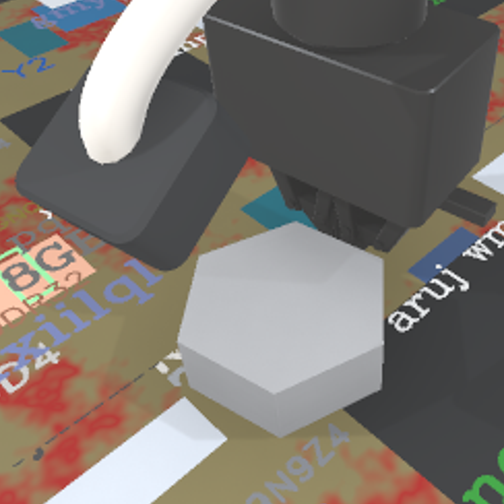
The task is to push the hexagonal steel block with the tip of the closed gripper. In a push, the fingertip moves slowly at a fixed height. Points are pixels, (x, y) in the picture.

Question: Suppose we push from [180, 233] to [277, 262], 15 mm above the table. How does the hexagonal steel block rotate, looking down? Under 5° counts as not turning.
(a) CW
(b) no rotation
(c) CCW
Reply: a

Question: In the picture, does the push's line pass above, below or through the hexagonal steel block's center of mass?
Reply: Above it

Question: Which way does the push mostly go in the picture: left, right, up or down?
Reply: right
